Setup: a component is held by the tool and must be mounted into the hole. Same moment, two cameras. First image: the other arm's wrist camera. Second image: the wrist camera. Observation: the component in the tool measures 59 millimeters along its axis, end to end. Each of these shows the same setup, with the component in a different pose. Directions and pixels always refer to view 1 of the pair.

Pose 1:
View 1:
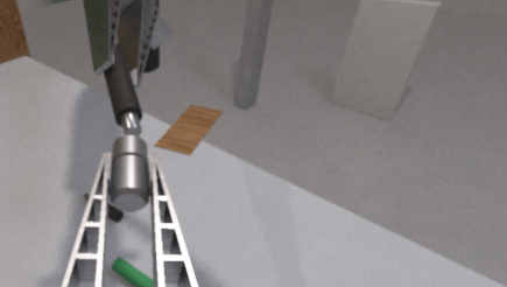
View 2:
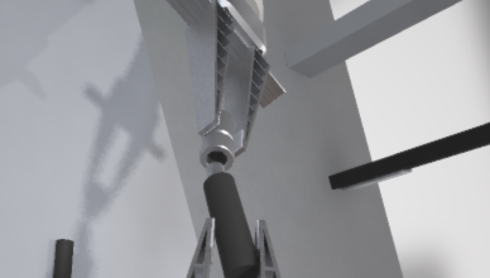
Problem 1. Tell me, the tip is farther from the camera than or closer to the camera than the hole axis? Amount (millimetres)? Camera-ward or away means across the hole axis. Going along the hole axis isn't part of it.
Closer, 0.9 mm

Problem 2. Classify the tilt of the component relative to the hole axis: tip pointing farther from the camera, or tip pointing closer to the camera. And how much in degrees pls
Farther, 8°
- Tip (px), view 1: (133, 132)
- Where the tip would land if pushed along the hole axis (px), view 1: (133, 146)

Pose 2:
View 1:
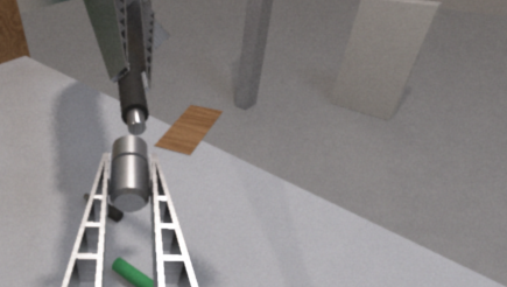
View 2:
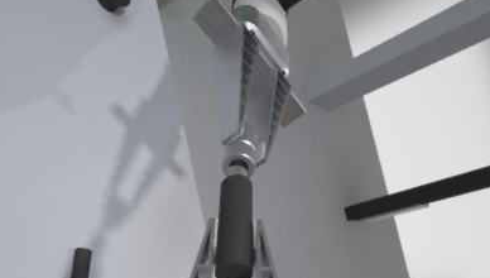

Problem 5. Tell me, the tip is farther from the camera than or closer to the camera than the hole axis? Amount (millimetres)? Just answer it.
Closer, 2.7 mm

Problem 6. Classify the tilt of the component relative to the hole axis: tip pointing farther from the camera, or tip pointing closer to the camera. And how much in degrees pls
0°
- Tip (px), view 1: (137, 129)
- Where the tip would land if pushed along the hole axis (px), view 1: (137, 143)

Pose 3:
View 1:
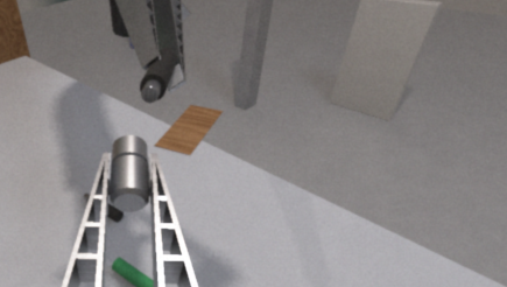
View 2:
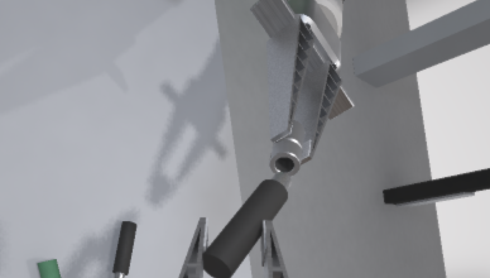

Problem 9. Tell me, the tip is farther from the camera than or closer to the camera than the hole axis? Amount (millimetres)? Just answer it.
Closer, 8.9 mm

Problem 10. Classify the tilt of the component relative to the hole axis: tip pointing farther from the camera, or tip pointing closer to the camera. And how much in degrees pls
Closer, 15°
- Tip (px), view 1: (149, 95)
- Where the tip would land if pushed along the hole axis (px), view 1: (151, 132)

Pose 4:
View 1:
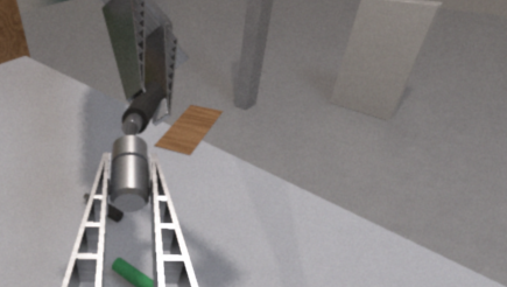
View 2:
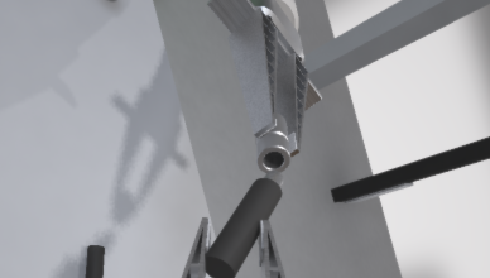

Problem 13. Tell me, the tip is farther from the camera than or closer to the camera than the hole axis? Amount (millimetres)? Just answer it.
0.0 mm

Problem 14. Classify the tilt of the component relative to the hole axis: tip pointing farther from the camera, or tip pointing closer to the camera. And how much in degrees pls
Closer, 19°
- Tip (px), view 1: (129, 128)
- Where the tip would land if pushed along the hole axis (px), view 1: (129, 147)

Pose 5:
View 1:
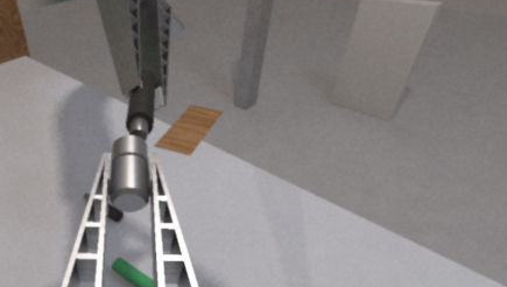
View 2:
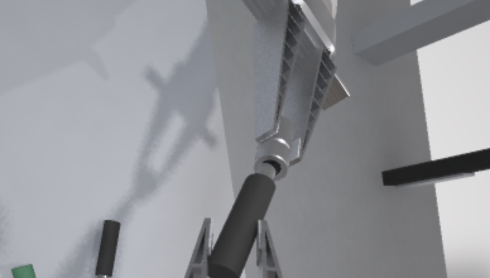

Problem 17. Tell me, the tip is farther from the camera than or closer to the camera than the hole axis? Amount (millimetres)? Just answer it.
Closer, 1.5 mm

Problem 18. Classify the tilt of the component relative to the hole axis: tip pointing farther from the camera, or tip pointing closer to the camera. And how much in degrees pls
Closer, 9°
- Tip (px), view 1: (138, 136)
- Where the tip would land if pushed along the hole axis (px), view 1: (138, 145)

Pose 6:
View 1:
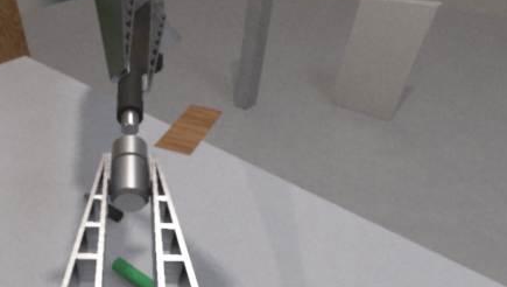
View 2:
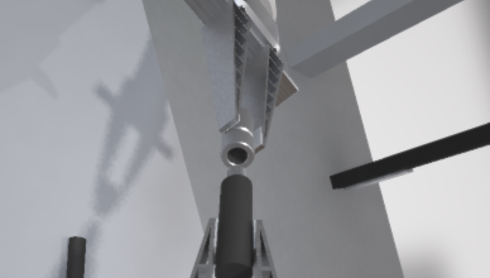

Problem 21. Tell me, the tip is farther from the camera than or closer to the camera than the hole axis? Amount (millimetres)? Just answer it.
0.0 mm

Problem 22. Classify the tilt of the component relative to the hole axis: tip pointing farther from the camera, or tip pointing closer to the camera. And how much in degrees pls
0°
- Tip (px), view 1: (129, 130)
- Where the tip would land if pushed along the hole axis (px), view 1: (129, 147)
